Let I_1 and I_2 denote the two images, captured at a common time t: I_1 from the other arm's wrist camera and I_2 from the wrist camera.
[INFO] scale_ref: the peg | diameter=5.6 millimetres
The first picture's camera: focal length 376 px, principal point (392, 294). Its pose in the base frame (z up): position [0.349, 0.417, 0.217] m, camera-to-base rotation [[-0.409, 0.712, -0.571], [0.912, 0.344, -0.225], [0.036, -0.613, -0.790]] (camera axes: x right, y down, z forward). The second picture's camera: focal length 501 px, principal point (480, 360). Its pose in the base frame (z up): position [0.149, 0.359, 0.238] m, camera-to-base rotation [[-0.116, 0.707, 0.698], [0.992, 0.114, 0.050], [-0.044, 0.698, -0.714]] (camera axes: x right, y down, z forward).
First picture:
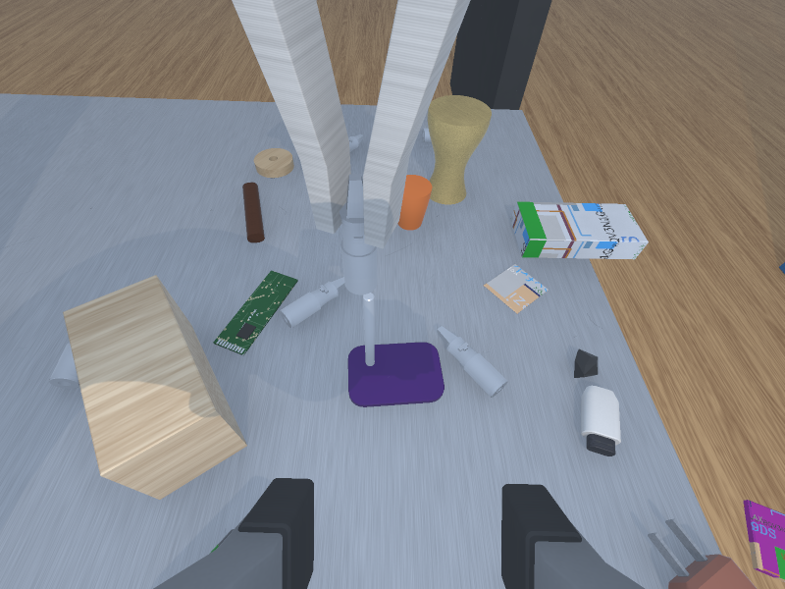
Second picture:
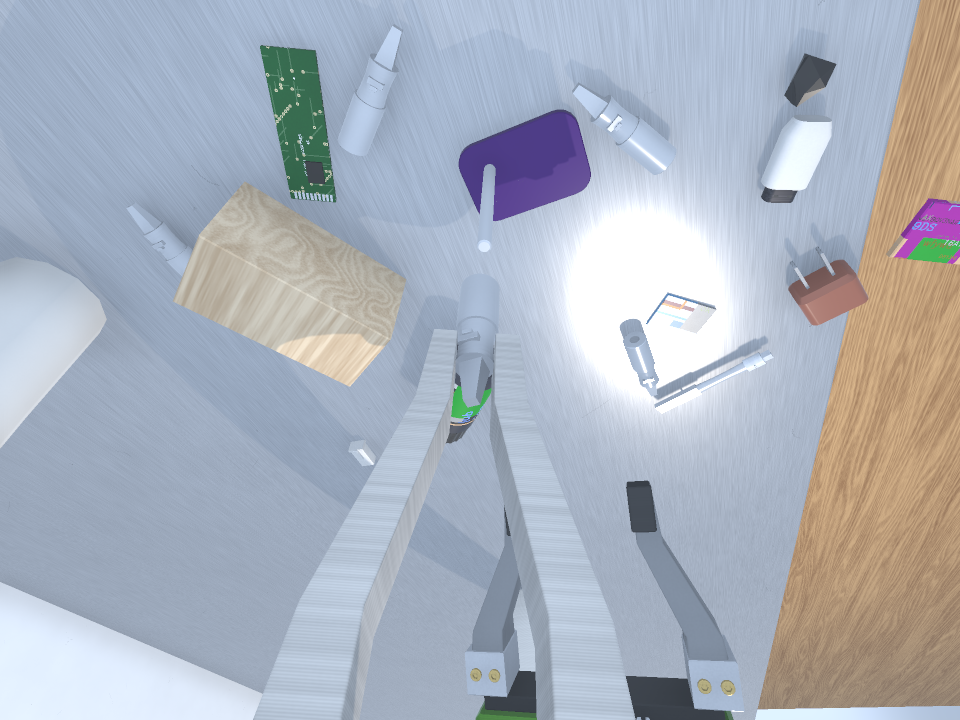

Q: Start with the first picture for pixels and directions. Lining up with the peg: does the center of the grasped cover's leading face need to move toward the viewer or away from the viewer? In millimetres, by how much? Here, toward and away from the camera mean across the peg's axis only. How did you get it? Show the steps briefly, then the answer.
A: The first picture: leading end at (361, 282), peg at (368, 295)
The second picture: leading end at (480, 289), peg at (484, 247)
Let g be the gap along the axis, d the offset away from the first picture's camera, and s the offset to the right in the first picture
s ≈ -3.2 mm
In the first picture it looks 5.8 mm out along the axis: 0.61 g + 0.79 d + 0.01 s = 5.8
In the second picture it looks 15.0 mm out along the axis: 0.53 g - 0.77 d - 0.36 s = 15.0
Solving: g = 17.4 mm, d = -6.0 mm
=> 6.0 mm away
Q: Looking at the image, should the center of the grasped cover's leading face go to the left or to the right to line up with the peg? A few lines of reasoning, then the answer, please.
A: Leading end at (361, 282), peg at (368, 295)
Gap along the axis ≈ 17.5 mm
Pushed straight on, it lands at (362, 306)
Its miss has a component of 6.6 px to the left
Scale that way ≈ 2.1 px/mm
Offset = 6.6 / 2.1 = 3.1 mm
=> right
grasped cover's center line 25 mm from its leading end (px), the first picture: (358, 241)
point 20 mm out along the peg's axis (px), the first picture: (367, 268)
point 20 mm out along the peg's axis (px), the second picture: (481, 277)
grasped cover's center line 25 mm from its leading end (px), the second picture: (476, 335)
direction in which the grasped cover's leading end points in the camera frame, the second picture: [0.05, -0.70, 0.71]
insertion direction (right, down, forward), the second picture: [0.04, -0.70, 0.71]
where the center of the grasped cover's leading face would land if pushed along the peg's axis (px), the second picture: (482, 262)
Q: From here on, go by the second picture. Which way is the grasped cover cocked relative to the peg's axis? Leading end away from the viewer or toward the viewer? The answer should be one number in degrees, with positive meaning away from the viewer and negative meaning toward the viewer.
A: 0
